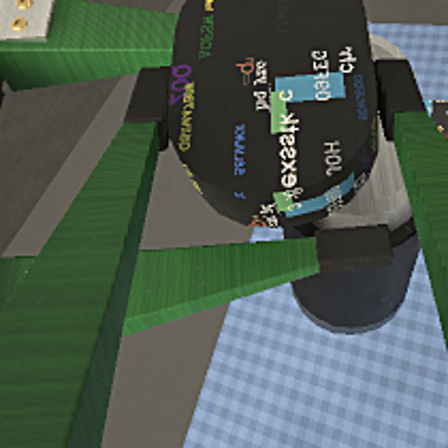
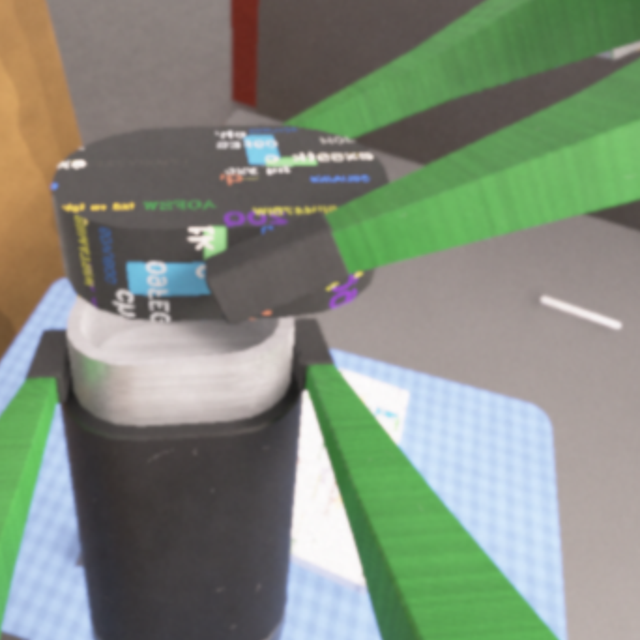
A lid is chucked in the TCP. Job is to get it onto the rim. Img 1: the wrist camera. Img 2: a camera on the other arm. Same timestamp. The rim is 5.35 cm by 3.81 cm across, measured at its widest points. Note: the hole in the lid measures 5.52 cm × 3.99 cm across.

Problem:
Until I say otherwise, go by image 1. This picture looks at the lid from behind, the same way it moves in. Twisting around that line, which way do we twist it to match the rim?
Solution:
Counterclockwise.
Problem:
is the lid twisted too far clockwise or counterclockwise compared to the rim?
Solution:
clockwise
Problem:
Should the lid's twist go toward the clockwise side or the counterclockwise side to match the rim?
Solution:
counterclockwise
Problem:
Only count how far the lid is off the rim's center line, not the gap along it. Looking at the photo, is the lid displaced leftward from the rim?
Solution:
Yes
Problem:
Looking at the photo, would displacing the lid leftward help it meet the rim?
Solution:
No
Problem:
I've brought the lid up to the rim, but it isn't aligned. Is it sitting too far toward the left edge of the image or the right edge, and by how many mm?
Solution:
The left edge, 17.8 mm
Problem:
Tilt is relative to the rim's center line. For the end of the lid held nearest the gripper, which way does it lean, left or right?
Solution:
left
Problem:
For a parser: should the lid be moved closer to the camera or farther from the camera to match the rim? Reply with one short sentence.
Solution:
It should be moved farther from the camera.
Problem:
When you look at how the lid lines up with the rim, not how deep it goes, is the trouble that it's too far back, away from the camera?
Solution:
No
